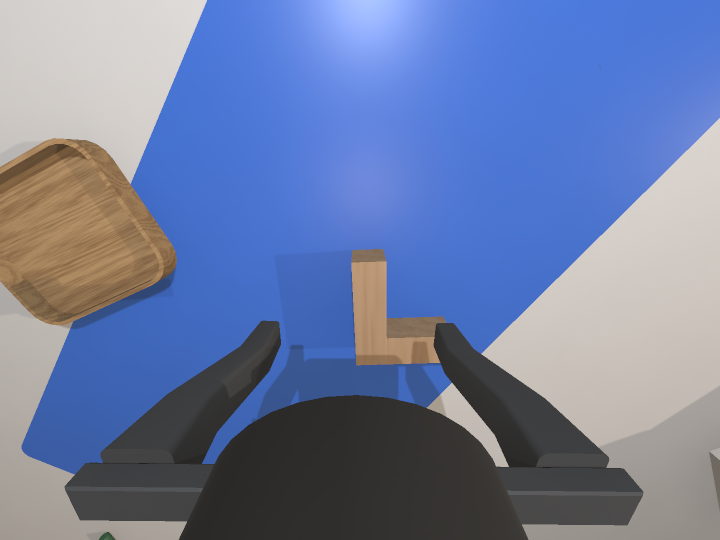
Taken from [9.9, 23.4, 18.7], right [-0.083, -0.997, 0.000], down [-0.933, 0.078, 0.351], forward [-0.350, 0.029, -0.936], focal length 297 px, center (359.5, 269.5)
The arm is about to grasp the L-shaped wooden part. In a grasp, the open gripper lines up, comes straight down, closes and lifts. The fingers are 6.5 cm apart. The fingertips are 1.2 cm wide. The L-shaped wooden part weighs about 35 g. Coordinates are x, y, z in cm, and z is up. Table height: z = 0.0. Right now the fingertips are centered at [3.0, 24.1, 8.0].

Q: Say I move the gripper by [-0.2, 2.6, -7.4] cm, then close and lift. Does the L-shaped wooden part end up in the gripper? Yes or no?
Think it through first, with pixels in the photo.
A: Open fingertips: [269, 276] and [368, 277]
Their height above the table: 0.6 cm
Way in: a finger hits the L-shaped wooden part at [371, 280].
Answer: No

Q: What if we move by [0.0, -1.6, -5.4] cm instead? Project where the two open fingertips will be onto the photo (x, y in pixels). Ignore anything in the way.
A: [330, 281] and [441, 282]

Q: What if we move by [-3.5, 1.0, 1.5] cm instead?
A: [261, 426] and [418, 428]

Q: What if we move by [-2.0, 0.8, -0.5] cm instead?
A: [273, 366] and [414, 368]

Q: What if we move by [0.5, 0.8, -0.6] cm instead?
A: [262, 317] and [412, 319]

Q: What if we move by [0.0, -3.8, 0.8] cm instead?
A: [370, 337] and [536, 339]

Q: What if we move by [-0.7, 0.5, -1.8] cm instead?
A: [281, 327] and [415, 329]

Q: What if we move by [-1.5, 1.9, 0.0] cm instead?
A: [244, 366] and [392, 368]

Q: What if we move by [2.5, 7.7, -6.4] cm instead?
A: [172, 248] and [280, 250]
